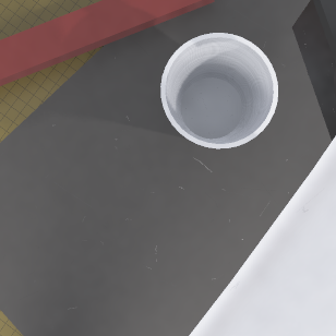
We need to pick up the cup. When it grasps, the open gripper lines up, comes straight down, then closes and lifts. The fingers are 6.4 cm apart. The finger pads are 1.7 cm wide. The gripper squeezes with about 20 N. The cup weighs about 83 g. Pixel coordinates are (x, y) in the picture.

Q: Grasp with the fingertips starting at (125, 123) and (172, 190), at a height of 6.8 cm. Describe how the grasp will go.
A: The fingers miss it, and close on air.
